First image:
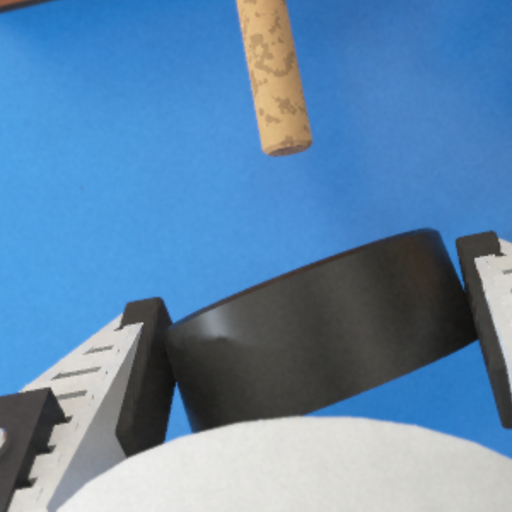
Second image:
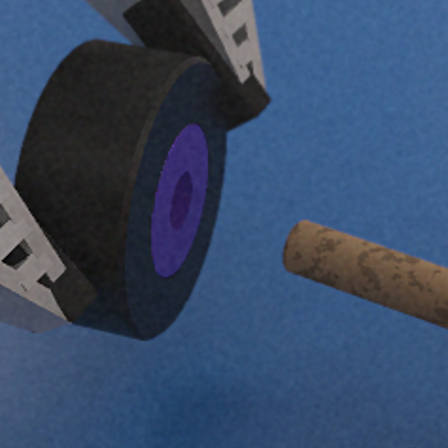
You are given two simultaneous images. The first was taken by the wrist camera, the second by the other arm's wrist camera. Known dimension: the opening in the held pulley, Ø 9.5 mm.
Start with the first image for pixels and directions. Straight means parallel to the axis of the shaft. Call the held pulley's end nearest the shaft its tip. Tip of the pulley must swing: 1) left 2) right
2

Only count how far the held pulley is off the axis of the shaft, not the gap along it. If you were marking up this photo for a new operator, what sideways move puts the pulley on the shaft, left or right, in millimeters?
Right, 2 mm

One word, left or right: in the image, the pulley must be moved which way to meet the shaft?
right

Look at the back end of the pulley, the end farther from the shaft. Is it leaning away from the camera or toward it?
Toward it

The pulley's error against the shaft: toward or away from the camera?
Away

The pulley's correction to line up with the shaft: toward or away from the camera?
Toward
